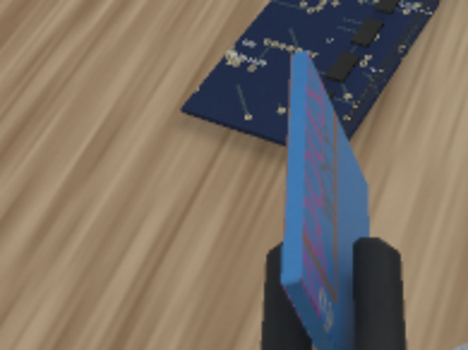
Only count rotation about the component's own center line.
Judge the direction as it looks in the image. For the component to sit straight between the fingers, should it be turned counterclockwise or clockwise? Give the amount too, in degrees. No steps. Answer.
18.4° clockwise
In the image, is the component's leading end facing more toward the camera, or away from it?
away
